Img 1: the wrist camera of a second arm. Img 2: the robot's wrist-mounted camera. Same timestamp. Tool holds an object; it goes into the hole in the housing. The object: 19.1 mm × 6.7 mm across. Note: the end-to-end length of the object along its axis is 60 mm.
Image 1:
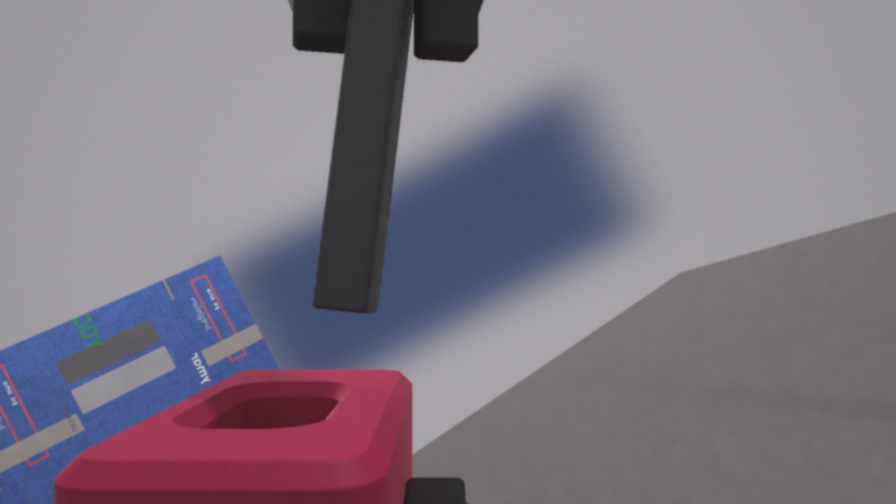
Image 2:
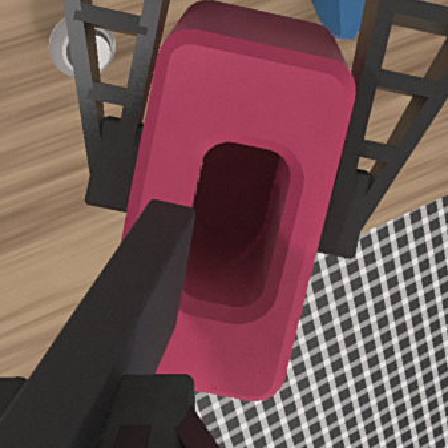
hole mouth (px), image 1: [273, 400]
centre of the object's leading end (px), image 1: [347, 310]
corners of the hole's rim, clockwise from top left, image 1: [177, 424], [248, 383], [343, 383], [306, 424]
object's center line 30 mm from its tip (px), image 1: [375, 88]
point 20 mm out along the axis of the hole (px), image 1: [274, 242]
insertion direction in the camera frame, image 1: [0.00, 1.00, -0.03]
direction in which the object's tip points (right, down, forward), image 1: [-0.11, 0.99, -0.09]
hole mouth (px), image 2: [233, 230]
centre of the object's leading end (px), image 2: [163, 264]
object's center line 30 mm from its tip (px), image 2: [98, 383]
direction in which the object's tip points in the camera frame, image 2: [0.11, -0.26, 0.96]
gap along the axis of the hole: 0.0112 m
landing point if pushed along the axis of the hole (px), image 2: [171, 235]
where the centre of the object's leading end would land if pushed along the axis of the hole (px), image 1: [347, 396]
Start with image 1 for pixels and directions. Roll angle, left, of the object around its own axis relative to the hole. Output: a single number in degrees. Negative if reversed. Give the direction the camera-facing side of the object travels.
-1.8
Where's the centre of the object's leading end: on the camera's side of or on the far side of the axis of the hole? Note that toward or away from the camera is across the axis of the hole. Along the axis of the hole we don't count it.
far side
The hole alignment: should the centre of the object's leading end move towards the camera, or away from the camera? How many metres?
towards, 0.0009 m
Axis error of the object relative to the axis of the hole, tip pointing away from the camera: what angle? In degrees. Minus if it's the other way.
-2.2
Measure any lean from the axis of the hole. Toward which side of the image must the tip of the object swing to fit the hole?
Right
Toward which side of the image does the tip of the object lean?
Left
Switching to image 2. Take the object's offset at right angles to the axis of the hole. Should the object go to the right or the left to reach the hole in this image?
The right
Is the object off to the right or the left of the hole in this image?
The left
